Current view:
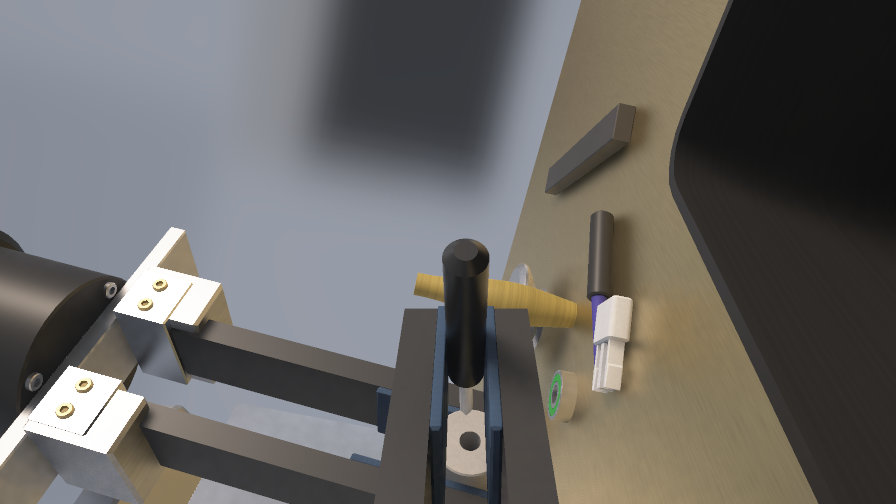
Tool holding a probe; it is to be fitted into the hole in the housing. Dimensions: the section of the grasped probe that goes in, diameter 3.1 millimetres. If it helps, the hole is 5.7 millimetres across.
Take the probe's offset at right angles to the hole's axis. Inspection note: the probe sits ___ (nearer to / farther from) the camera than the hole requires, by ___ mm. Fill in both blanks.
Farther from, 1.9 mm

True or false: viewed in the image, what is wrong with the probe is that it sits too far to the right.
False

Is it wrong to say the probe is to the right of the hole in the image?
Yes

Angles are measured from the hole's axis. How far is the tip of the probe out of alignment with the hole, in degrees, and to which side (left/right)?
2 degrees, right

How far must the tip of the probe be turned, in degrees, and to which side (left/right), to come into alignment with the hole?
2 degrees, left

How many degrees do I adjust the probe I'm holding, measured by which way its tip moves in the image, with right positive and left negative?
-2°

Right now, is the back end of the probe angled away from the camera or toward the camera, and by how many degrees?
Toward the camera, 9 degrees
